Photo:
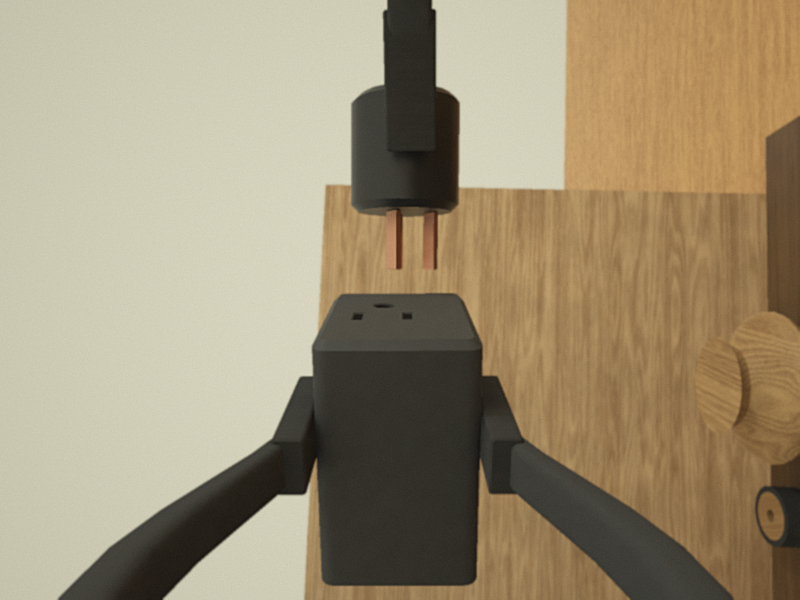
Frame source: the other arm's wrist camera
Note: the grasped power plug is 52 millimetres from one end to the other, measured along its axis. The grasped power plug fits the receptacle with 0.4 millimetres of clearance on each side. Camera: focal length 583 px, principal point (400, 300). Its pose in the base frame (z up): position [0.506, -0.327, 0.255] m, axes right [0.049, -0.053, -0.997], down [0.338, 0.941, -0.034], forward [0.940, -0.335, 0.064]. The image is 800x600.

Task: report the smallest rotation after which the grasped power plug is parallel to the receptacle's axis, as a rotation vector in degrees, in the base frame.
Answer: [0, 0, -11]
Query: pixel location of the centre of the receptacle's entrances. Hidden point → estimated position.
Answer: (383, 310)
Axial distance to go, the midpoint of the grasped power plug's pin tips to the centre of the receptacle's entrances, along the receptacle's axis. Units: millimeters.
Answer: 5.7 mm
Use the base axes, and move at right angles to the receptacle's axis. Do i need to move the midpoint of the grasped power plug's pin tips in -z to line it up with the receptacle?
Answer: No
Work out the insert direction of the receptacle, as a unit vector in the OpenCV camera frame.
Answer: [0.01, 0.97, 0.23]
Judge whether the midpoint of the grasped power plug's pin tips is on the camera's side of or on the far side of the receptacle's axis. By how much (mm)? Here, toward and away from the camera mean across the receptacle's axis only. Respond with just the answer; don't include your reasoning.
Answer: Far side, 28.7 mm
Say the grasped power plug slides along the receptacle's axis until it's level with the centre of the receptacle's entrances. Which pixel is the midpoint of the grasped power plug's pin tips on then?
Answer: (404, 287)
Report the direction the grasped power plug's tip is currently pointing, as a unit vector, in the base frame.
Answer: [0.38, 0.92, -0.02]
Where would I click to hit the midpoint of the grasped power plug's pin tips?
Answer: (403, 269)
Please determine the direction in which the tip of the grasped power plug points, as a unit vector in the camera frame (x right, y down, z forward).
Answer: [-0.01, 1.00, 0.05]
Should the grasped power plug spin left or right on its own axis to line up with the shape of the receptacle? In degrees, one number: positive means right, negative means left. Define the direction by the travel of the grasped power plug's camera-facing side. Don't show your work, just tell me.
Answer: -28.1
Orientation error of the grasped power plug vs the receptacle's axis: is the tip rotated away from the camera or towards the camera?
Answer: Towards
